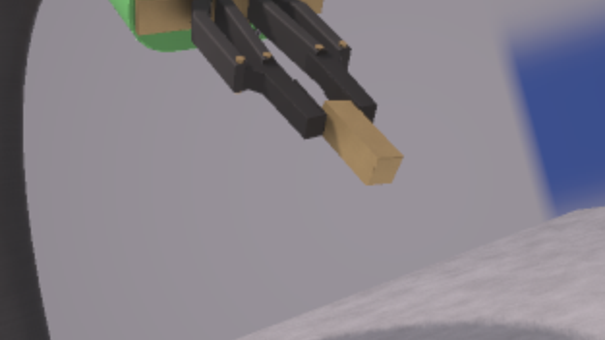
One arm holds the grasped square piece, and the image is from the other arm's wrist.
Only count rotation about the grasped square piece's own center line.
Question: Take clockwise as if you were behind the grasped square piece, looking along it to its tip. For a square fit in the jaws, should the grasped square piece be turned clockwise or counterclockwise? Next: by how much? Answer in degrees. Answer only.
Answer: 12 degrees clockwise
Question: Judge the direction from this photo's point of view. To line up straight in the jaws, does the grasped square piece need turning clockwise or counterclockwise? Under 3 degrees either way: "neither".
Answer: counterclockwise
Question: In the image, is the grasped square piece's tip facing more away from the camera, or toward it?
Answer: toward
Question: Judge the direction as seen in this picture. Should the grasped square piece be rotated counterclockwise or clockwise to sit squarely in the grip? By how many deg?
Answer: 12 degrees counterclockwise
